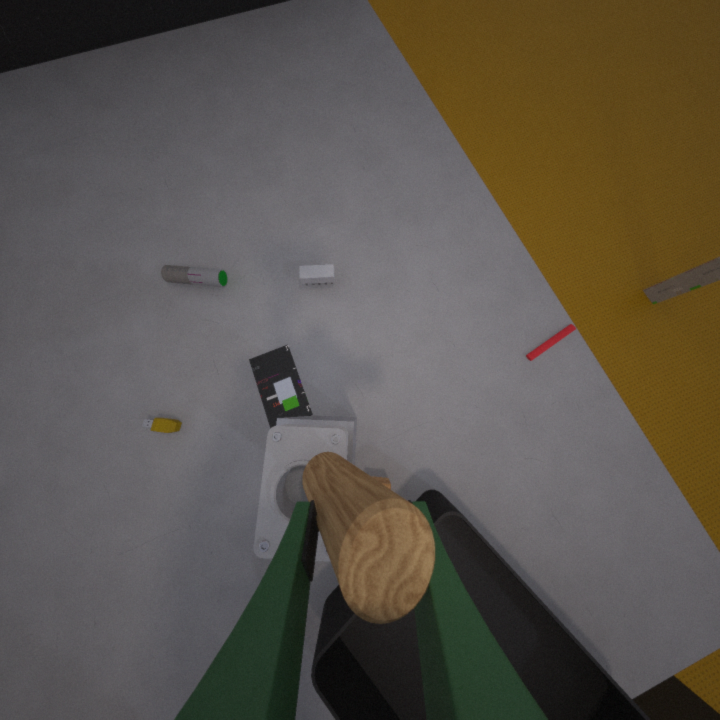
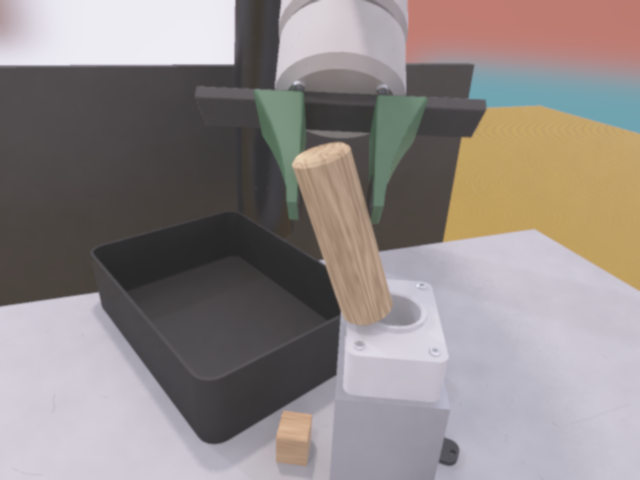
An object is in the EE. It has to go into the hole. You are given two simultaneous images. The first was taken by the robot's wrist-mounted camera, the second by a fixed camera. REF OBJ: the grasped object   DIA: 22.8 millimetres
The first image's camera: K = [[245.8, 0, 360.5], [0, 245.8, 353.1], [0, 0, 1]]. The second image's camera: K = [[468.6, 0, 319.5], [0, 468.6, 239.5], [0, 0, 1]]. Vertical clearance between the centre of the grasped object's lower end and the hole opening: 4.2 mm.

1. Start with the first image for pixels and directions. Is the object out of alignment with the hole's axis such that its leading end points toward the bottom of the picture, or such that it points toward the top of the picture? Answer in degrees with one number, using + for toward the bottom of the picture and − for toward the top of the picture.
0
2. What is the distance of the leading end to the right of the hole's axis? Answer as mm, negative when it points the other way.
12.7
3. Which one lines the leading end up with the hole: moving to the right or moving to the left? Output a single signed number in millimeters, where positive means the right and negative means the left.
-12.7
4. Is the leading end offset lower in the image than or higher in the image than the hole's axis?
higher
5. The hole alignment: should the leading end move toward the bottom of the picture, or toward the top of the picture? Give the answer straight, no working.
down
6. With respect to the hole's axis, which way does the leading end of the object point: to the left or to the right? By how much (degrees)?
19 deg left
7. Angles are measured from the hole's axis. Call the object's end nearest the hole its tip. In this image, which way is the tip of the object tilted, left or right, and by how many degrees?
Left, 19 degrees
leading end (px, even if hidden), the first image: (325, 475)
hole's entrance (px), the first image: (300, 493)
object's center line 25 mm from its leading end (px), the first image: (337, 491)
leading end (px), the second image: (368, 310)
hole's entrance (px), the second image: (393, 308)
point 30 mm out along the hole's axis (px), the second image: (401, 251)
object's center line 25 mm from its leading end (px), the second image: (353, 263)
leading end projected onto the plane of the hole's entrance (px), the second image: (367, 318)
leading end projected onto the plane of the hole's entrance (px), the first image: (326, 473)
